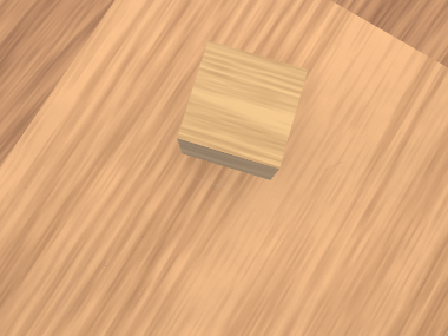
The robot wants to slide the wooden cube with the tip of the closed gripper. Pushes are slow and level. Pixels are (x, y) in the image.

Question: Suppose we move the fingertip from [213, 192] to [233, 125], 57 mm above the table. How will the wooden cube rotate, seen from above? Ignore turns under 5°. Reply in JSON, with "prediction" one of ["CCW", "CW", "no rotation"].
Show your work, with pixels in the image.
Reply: In the image, it goes mostly up.
The center of mass is at [240, 114]. Projected to the push's height, it's at [242, 105].
The push's line passes through the center of mass.
Pushing up, through the center of mass, slides it with almost no turn.
Answer: {"prediction": "no rotation"}
